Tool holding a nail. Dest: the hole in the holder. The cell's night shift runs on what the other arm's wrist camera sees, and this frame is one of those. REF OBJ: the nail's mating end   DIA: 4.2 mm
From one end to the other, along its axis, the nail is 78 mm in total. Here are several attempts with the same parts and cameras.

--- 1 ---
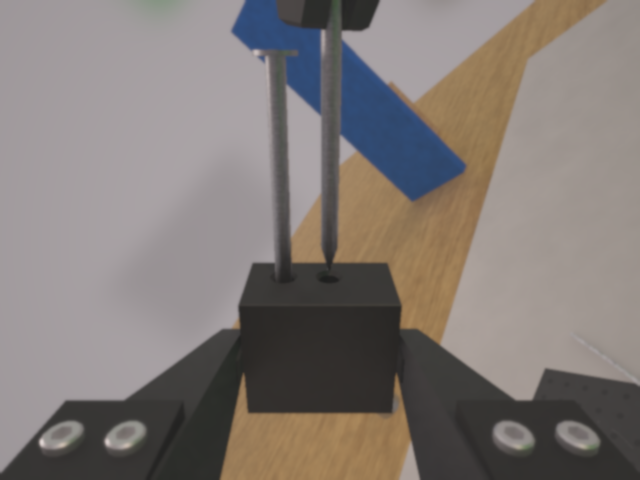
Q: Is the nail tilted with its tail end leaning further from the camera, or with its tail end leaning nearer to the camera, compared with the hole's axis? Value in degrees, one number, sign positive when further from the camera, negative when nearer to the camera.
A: 0

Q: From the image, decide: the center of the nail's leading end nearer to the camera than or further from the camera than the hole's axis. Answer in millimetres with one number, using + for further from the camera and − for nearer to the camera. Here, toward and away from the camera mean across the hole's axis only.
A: 0.0

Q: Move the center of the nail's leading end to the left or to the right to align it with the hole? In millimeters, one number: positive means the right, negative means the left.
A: 0.0
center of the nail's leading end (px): (329, 269)
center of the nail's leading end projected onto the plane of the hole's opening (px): (329, 276)

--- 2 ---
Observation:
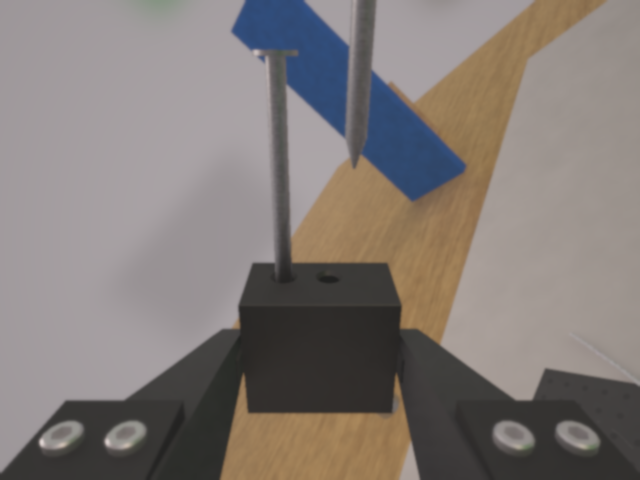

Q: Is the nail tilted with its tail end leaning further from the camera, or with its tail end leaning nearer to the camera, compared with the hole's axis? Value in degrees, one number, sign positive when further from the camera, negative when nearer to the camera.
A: -7

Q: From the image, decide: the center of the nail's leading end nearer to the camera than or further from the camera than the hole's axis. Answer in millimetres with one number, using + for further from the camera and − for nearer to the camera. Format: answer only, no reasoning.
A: -8.5

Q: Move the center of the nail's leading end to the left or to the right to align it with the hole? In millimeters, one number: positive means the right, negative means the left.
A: -5.1
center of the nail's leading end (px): (354, 168)
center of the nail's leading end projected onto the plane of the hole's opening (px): (349, 294)

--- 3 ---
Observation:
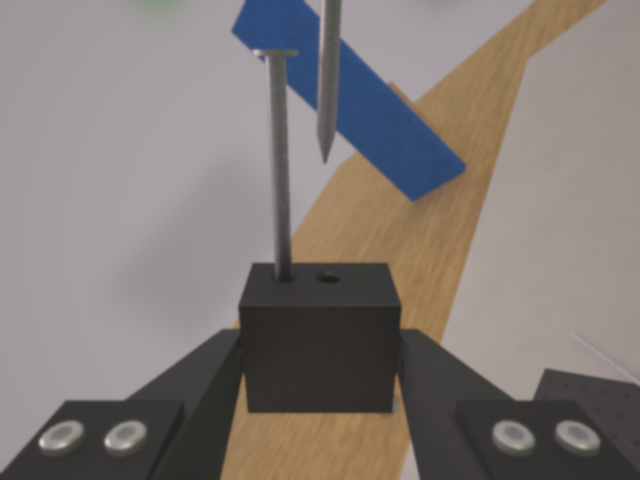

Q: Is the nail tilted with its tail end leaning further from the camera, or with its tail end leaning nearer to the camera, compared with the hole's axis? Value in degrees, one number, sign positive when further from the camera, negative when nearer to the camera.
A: 5

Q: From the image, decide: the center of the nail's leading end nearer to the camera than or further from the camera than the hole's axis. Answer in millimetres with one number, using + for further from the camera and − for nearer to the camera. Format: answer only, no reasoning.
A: 0.3

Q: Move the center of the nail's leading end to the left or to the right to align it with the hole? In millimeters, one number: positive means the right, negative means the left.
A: 1.2
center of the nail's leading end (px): (324, 163)
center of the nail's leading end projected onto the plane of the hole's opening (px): (324, 275)

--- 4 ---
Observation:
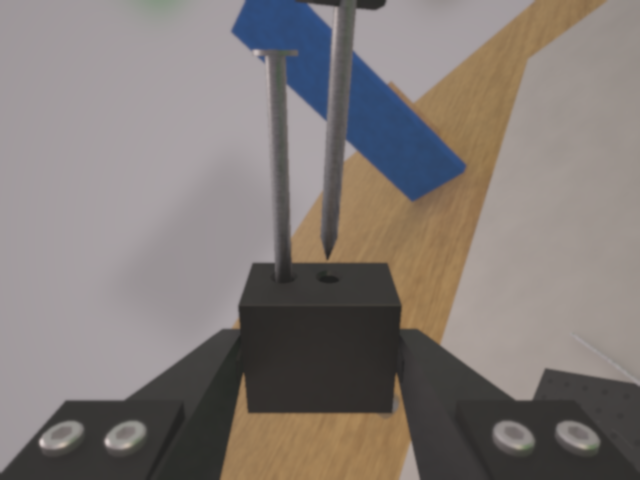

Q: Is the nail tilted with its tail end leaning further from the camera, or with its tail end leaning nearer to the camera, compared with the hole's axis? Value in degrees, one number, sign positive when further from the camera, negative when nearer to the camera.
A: -4

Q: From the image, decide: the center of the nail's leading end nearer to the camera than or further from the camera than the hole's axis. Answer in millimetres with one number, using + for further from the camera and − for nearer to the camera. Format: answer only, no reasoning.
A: -1.1

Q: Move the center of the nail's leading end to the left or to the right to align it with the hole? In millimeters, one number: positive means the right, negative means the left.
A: 0.4
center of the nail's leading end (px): (327, 259)
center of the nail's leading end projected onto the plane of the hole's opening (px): (327, 278)

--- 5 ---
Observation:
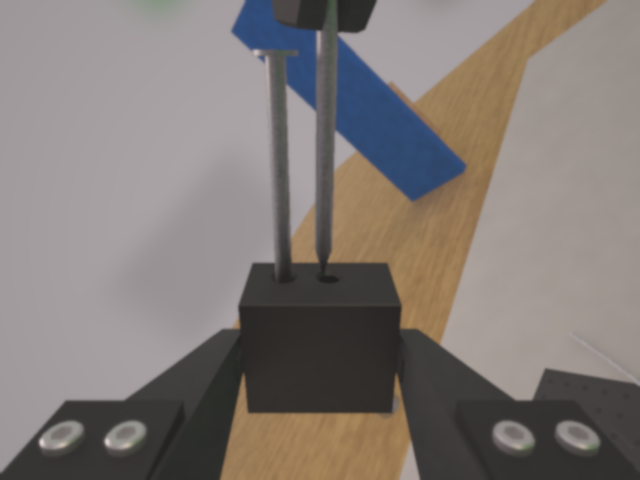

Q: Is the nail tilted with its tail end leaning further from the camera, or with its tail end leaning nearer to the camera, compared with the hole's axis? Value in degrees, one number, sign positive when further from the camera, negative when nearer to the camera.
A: 1

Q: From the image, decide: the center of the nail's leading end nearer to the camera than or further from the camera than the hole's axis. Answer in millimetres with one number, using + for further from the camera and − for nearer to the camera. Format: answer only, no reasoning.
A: -0.9

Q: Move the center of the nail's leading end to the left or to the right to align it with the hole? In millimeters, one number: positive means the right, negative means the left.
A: 1.5
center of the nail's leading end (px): (323, 272)
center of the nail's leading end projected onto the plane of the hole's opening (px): (323, 278)

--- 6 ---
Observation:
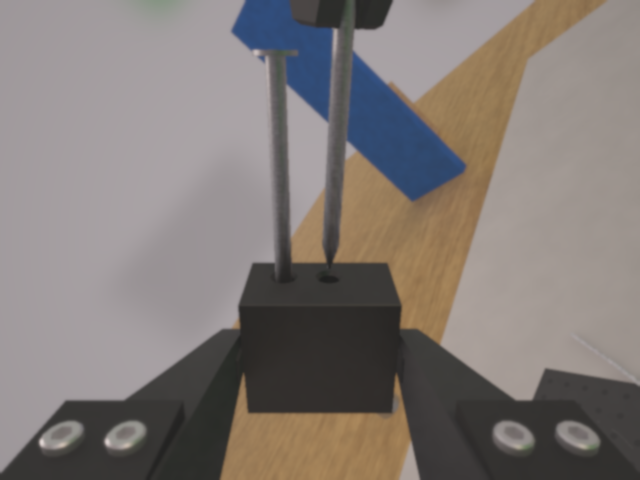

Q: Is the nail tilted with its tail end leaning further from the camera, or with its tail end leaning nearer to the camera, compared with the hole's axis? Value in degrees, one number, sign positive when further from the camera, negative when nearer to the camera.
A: 1

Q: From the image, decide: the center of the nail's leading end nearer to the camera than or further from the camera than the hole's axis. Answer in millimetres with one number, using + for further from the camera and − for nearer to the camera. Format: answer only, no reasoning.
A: 0.1

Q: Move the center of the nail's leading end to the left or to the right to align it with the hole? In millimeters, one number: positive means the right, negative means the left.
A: 0.0
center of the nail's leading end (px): (329, 268)
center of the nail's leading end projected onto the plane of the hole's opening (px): (329, 276)

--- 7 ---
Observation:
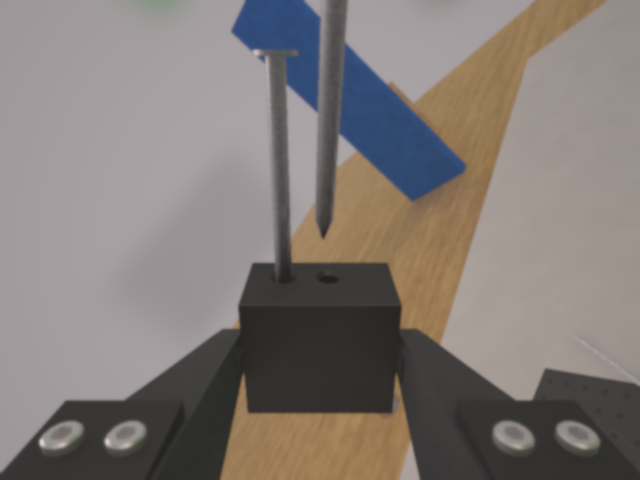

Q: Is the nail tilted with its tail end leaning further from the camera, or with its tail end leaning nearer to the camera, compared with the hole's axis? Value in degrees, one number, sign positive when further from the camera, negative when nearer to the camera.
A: -19

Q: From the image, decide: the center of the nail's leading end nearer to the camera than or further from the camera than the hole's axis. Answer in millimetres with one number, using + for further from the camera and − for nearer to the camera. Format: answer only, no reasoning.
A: -1.3

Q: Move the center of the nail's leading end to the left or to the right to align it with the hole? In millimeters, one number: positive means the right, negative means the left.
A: 1.5
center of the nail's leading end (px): (323, 238)
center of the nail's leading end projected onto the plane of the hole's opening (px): (323, 279)

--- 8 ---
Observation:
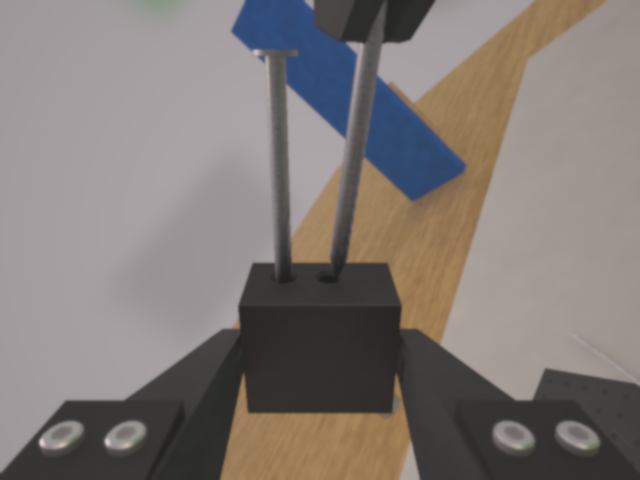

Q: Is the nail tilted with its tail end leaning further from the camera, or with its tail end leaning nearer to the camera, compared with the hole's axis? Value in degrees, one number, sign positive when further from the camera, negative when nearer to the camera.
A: -8

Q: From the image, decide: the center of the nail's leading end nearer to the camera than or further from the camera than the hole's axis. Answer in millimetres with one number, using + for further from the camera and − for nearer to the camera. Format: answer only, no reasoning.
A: -1.7

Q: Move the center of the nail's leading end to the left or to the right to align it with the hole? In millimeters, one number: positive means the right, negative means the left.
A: -1.6
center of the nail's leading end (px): (335, 279)
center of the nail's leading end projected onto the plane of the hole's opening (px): (335, 280)
